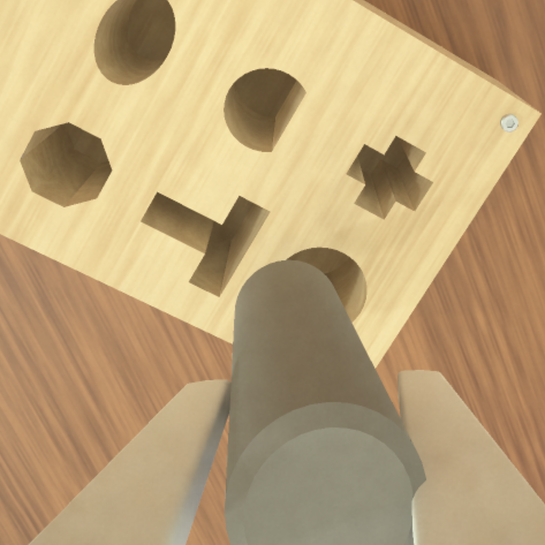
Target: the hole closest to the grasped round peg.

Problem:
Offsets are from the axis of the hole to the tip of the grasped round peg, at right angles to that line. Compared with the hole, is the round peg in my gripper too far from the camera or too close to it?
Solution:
It's too close to the camera.
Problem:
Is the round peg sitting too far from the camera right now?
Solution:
No
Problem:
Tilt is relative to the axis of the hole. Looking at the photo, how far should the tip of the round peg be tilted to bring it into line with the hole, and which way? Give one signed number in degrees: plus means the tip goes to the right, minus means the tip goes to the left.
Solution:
4.0°
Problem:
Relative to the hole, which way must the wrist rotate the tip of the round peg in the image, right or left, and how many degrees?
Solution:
Right, 4.0 degrees
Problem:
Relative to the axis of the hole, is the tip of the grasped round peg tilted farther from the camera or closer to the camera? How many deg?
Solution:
Farther, 13.0°
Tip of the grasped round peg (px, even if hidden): (286, 309)
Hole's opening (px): (318, 292)
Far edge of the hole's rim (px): (319, 335)
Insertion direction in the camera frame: [-0.10, -0.25, 0.96]
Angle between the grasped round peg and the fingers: 10.2°
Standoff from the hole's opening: 12.8 mm
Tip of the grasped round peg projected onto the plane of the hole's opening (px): (287, 283)
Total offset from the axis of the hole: 7.7 mm
